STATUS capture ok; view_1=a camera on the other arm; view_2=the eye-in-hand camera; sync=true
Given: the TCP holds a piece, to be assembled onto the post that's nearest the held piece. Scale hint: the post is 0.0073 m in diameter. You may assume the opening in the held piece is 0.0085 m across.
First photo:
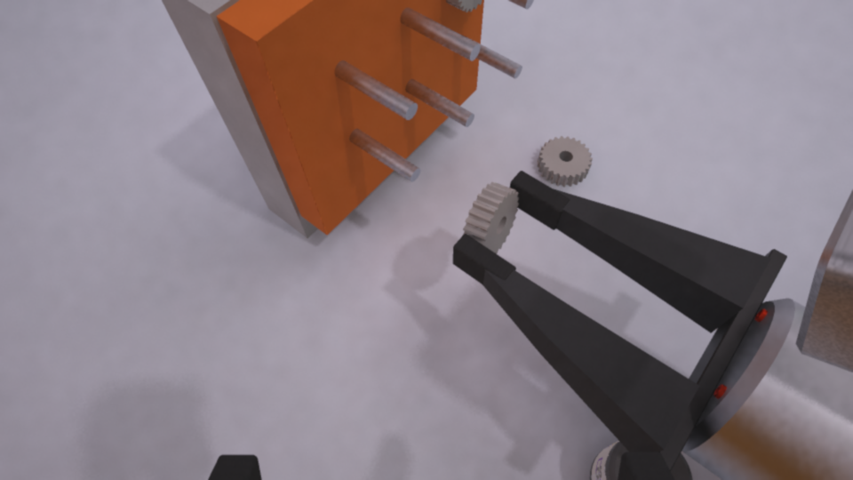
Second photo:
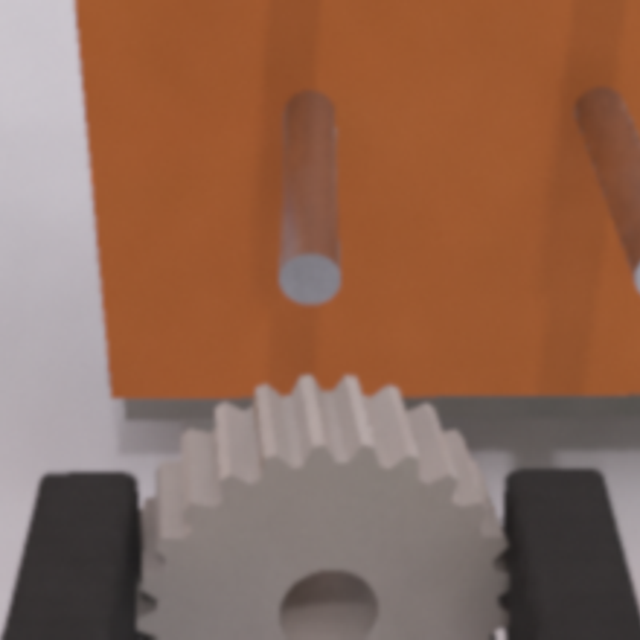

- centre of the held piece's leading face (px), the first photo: [481, 216]
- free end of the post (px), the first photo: [415, 175]
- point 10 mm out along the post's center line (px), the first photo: [432, 186]
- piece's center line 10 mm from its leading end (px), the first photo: [501, 225]
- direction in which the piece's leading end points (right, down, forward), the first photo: [-0.83, -0.38, 0.41]
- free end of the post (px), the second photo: [310, 279]
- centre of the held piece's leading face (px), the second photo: [315, 531]
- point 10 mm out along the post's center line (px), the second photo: [310, 336]
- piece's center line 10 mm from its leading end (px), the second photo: [328, 611]
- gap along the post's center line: 0.0368 m
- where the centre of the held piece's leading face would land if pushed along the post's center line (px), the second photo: [313, 279]
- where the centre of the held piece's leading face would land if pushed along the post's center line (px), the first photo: [416, 174]
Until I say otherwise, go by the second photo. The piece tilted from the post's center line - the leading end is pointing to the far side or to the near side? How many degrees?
far side, 9 deg
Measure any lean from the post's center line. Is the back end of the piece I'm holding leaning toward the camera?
Yes.
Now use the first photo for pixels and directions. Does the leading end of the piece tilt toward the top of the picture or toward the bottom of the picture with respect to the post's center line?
down
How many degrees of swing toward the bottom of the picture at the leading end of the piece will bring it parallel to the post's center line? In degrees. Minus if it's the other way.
-10
